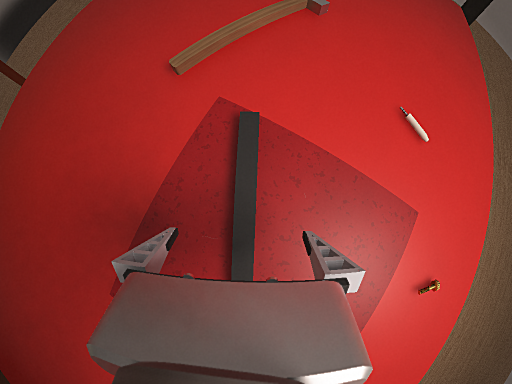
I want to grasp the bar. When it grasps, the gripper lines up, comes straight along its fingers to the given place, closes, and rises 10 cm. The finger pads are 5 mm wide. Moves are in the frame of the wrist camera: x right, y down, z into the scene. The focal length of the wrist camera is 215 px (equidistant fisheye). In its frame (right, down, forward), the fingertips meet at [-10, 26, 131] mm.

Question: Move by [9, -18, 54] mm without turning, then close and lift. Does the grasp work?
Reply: No.

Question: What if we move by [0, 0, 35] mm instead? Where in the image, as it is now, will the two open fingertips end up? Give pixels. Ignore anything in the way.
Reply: [193, 223] and [293, 225]

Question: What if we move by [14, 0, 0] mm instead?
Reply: [198, 231] and [323, 233]
